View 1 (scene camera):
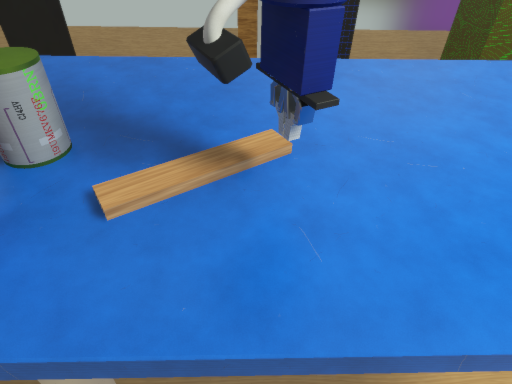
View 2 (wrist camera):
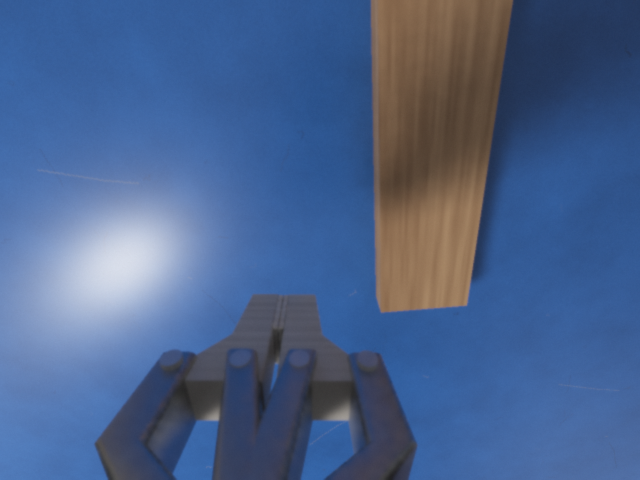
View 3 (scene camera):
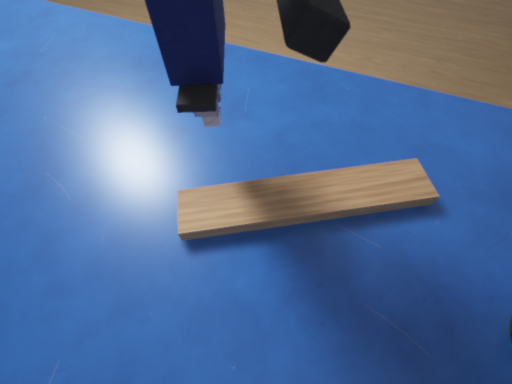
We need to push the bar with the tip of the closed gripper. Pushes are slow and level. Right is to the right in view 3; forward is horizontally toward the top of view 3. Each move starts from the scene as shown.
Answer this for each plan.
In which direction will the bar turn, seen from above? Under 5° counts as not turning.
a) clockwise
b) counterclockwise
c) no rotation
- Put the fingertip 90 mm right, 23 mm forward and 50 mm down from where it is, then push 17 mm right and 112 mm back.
a
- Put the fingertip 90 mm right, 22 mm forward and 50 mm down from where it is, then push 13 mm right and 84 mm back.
a
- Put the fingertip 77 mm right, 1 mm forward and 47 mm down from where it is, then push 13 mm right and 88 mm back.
a
